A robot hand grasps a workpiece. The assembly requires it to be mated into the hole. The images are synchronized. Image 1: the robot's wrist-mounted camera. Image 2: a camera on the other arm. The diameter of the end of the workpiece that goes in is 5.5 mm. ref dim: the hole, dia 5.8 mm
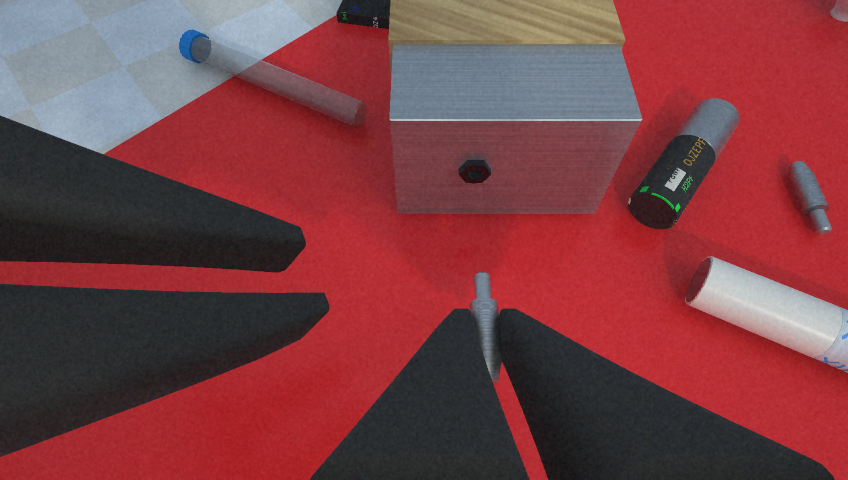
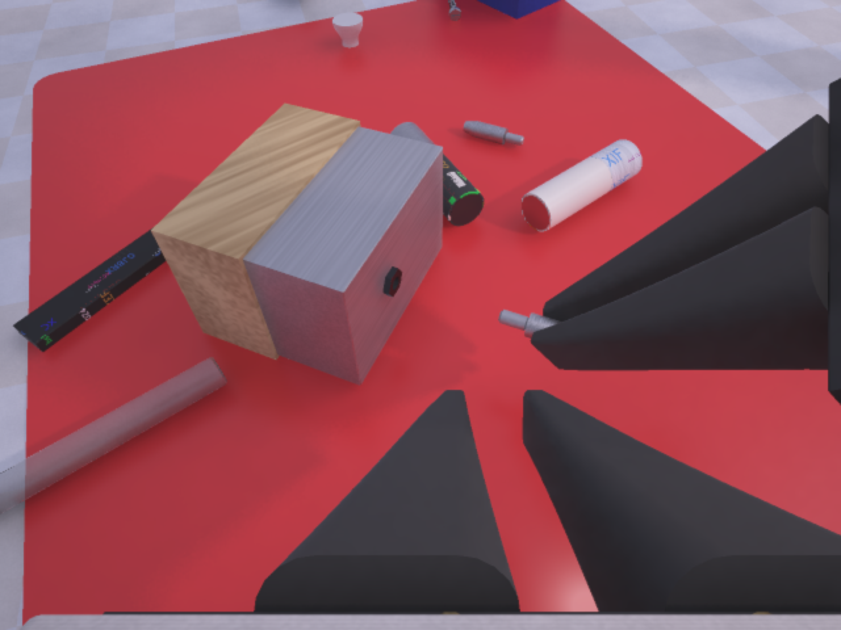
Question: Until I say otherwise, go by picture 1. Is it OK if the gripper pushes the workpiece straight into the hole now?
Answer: Yes. It's lined up and straight, so push it straight in.
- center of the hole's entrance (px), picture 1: (475, 174)
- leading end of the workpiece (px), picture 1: (481, 274)
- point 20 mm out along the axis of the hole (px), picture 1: (477, 217)
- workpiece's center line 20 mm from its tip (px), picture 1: (485, 329)
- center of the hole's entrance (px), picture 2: (395, 282)
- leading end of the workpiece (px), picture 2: (499, 315)
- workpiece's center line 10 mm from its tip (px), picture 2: (525, 323)
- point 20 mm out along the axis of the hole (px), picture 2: (442, 297)
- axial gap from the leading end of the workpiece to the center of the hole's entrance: 44 mm
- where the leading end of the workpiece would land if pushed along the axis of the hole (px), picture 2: (395, 282)
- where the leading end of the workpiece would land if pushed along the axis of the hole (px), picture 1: (475, 174)
